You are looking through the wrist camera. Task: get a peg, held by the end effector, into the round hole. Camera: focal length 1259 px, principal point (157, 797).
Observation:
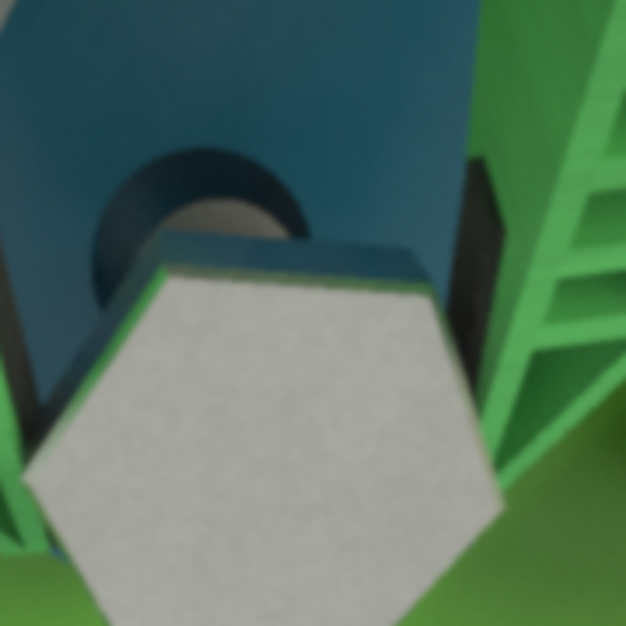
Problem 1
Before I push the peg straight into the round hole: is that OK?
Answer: No. Swing the peg's back end 4 degrees left, pivoting on its tip. Move the peg 0.002 m to the near side. Then slide it straight in.

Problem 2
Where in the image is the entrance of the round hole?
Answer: (201, 269)

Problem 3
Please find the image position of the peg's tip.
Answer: (216, 292)

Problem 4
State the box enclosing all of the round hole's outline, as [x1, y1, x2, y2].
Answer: [90, 147, 313, 379]

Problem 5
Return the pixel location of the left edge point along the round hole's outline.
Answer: (90, 272)

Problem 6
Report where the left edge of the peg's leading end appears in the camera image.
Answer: (130, 297)

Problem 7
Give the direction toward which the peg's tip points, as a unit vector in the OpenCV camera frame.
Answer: [-0.04, -0.63, 0.77]

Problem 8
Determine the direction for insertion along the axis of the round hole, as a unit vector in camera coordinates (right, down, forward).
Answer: [0.03, -0.64, 0.76]

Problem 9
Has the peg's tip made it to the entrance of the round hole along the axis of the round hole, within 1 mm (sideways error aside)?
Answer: yes

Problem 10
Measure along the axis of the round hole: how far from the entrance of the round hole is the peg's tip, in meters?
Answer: 0.001 m

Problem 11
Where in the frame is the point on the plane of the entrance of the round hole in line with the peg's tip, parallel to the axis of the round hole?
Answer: (216, 290)

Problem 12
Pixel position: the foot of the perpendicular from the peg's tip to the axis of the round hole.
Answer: (201, 272)
